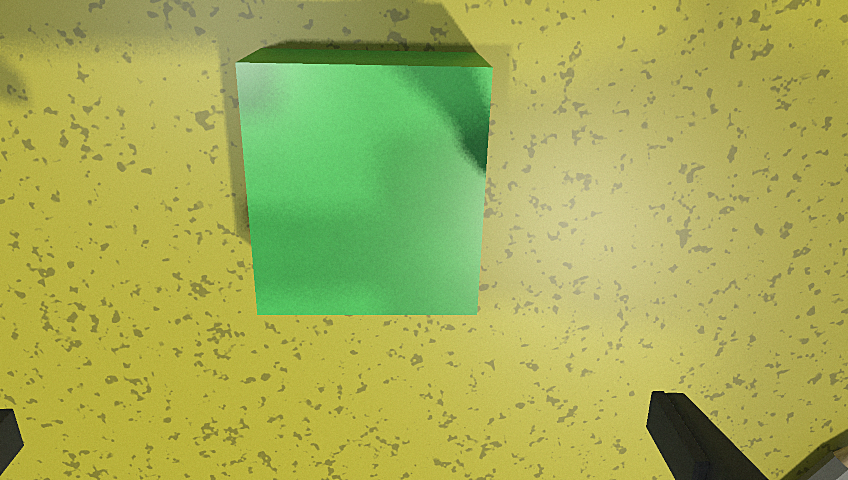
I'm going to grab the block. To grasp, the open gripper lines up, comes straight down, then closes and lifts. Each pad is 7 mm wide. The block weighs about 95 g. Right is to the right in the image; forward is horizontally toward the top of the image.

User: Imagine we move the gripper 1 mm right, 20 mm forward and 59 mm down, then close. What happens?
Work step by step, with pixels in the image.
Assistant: Open fingertips: [139, 189] and [571, 183]
Their height above the table: 32 mm
Way in: clear.
Between the pads: nothing. They close 3 mm short of it.
Answer: The fingers miss it, and close on air.
